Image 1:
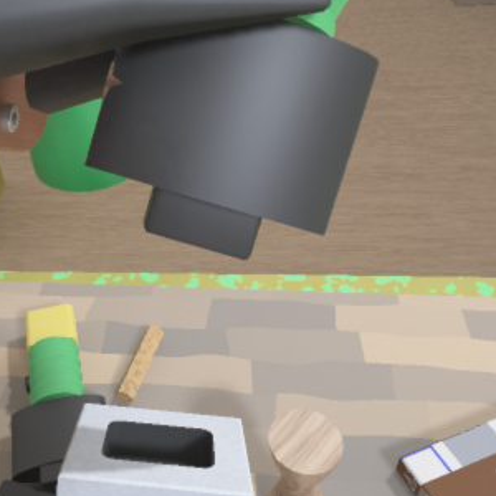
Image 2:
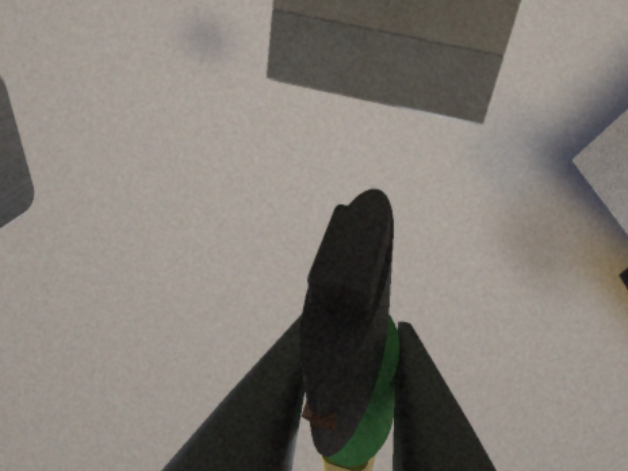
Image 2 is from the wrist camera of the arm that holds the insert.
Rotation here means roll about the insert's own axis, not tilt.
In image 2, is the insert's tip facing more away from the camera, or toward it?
toward
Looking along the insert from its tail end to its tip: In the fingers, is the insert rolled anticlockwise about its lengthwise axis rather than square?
yes
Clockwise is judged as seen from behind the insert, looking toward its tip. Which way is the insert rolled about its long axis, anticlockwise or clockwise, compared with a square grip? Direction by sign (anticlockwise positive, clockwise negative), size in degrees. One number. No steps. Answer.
10
